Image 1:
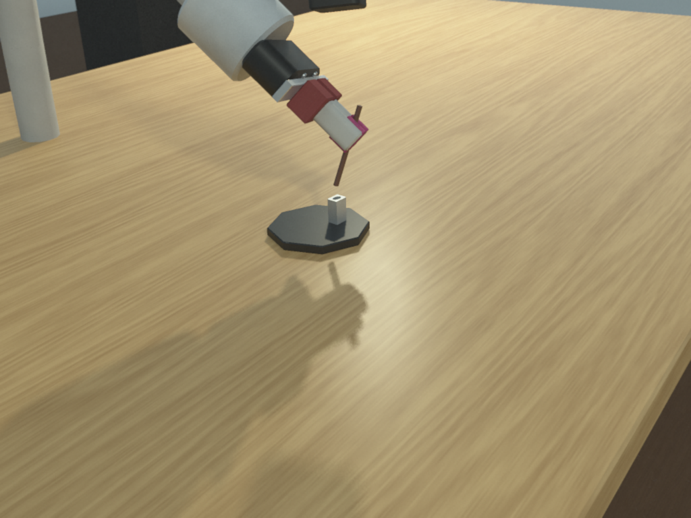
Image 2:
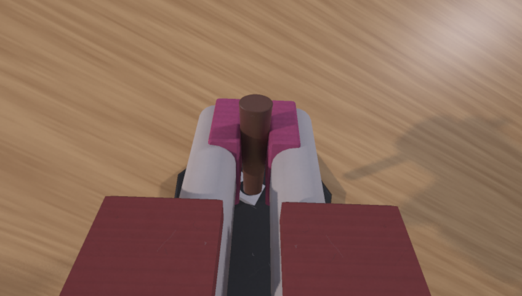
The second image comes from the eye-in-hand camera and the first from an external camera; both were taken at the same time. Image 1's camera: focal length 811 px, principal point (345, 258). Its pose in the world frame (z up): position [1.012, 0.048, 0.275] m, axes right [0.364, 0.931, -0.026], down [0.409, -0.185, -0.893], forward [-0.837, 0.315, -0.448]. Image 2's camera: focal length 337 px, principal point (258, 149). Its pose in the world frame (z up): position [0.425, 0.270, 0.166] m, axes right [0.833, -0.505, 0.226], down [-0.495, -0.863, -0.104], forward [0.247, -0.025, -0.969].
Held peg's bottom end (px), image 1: (335, 185)
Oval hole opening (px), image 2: (247, 188)
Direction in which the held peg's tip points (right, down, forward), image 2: [-0.03, 0.38, 0.92]
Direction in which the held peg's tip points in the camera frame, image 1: [-0.29, 0.91, 0.30]
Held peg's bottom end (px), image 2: (252, 189)
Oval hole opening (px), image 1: (336, 198)
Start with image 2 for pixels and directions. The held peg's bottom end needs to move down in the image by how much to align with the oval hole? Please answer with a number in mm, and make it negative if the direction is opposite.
0
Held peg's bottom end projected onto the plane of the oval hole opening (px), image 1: (336, 197)
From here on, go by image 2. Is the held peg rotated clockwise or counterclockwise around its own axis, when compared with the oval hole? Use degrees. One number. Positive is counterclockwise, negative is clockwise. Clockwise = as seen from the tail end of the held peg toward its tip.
26
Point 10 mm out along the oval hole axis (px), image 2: (252, 188)
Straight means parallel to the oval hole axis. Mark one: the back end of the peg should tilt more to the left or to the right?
right
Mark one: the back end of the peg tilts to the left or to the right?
left
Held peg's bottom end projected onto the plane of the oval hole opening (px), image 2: (247, 189)
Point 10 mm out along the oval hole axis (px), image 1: (336, 186)
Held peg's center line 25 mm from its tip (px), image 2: (253, 168)
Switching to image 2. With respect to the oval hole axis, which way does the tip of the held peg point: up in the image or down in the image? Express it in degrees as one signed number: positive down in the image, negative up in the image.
16
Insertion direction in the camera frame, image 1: [0.03, 0.89, 0.45]
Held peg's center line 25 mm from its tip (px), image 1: (344, 155)
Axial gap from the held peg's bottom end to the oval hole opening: 11 mm
